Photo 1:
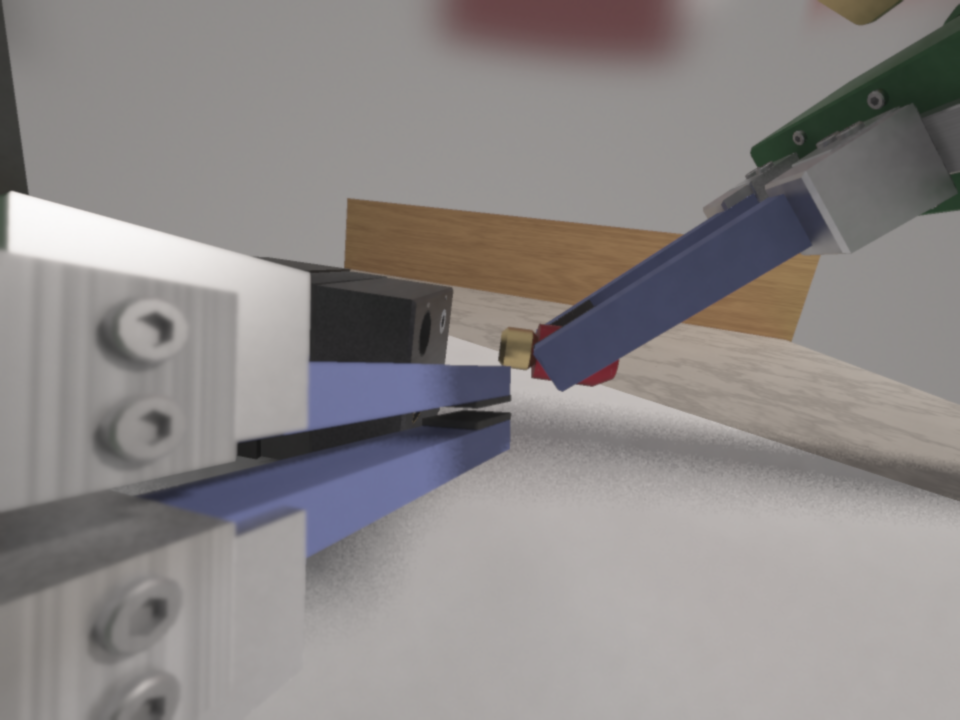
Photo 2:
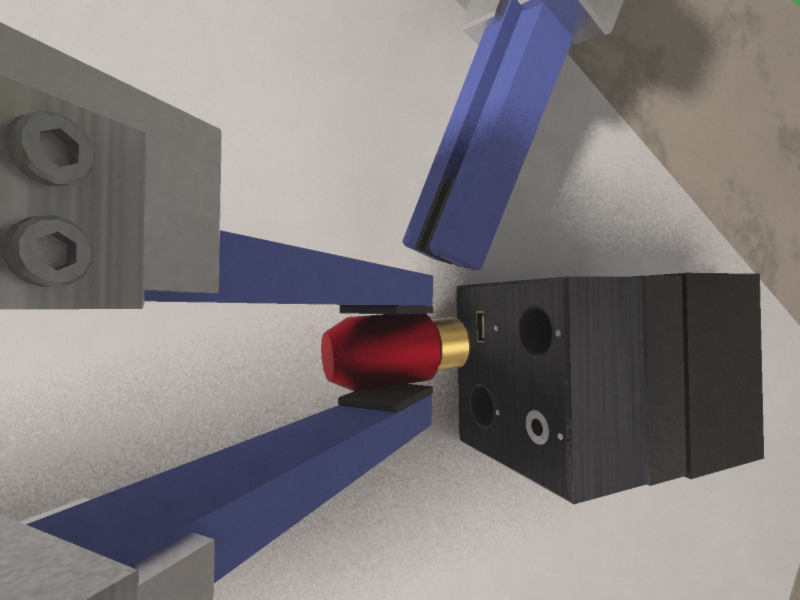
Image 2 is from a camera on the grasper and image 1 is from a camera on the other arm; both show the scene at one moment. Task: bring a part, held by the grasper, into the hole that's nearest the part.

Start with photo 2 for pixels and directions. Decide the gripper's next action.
Tilt the part's rear end 2 degrees up in the image, pivoting on its tip. Shift the part 2 mm up in the image and 1 mm towards the camera. Then slide it straight in.
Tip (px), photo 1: (499, 346)
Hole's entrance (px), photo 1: (425, 333)
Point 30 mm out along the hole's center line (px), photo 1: (501, 345)
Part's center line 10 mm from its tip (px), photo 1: (525, 349)
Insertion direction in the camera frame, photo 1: [-0.98, -0.16, 0.08]
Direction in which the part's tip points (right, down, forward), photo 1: [-0.99, -0.14, 0.04]
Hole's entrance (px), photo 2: (534, 331)
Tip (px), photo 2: (461, 341)
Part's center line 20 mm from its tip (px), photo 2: (405, 347)
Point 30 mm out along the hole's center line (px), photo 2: (461, 335)
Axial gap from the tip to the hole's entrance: 29 mm
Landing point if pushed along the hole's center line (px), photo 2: (533, 336)
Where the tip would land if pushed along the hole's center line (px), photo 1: (426, 334)

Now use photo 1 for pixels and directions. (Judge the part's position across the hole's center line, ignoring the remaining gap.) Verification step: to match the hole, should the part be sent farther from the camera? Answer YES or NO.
NO

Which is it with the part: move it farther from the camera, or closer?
Move it closer to the camera, 2 mm.
